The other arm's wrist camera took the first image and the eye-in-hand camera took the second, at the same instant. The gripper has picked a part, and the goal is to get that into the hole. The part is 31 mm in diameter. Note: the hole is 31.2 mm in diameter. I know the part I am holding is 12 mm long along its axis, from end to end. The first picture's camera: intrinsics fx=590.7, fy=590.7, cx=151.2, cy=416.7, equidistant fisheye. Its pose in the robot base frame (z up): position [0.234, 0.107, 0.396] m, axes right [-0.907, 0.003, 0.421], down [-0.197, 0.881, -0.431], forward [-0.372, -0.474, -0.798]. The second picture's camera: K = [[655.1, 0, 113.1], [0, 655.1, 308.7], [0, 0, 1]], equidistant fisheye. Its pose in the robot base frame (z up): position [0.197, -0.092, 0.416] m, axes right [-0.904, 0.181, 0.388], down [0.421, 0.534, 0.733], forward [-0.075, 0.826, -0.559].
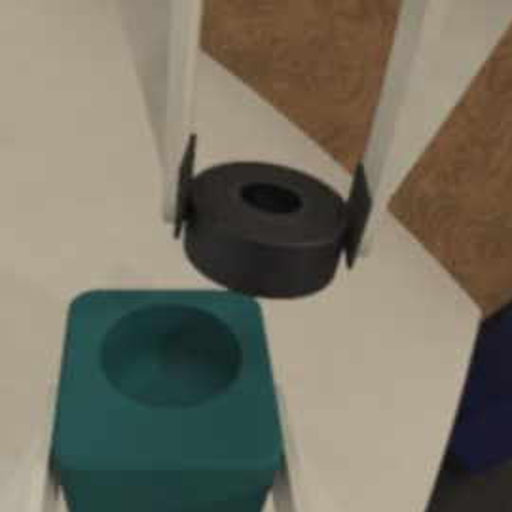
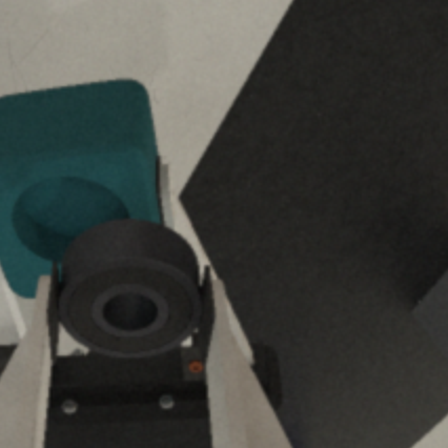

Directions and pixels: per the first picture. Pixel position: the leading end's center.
(261, 249)
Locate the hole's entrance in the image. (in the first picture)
(171, 352)
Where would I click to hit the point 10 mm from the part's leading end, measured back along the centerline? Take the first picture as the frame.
(269, 206)
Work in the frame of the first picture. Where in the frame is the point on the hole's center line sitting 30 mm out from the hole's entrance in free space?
(174, 241)
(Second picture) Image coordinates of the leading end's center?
(130, 273)
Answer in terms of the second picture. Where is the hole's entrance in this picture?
(70, 223)
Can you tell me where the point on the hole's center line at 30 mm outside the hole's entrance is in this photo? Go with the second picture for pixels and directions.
(58, 311)
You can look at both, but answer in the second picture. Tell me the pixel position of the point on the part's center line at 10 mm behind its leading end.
(130, 305)
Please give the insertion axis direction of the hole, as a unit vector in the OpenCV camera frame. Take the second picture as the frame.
[0.05, -0.76, 0.65]
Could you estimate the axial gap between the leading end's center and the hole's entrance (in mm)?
25 mm
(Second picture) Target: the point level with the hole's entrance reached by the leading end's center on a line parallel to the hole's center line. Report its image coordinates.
(133, 202)
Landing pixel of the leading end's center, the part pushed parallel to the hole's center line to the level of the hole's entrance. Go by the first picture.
(246, 336)
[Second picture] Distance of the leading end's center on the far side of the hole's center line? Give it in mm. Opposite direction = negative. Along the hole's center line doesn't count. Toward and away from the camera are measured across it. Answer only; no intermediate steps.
-9
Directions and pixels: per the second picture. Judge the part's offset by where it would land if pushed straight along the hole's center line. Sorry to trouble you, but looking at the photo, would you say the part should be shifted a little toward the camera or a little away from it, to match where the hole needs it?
away
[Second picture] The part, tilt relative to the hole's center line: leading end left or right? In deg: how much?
Left, 2 degrees
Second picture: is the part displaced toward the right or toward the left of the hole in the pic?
toward the right
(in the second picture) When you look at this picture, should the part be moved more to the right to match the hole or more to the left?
left
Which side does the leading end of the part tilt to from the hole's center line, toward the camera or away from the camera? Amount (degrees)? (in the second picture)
Away, 3 degrees
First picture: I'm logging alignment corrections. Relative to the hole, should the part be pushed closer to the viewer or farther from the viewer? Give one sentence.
It should be pushed closer to the viewer.
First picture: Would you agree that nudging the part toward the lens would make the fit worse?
No
